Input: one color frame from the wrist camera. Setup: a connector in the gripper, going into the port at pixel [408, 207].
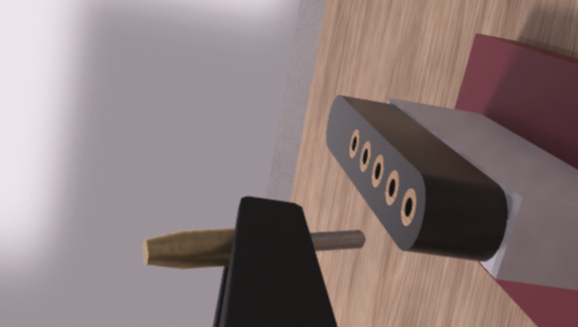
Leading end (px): (361, 239)
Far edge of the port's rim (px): (405, 206)
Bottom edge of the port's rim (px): (407, 217)
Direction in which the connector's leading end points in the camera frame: [0.93, -0.03, 0.35]
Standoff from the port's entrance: 14.6 mm
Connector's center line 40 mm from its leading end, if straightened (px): (171, 212)
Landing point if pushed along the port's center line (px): (427, 248)
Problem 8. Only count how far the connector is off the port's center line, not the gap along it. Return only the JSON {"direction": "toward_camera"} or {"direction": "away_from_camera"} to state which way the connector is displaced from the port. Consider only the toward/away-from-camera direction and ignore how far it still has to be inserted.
{"direction": "toward_camera"}
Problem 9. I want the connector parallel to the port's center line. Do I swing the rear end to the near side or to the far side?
Far side
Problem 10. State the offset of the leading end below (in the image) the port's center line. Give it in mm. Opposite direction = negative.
8.5
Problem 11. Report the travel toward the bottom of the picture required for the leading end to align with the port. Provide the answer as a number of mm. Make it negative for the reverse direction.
-8.5
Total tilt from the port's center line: 15.4 deg
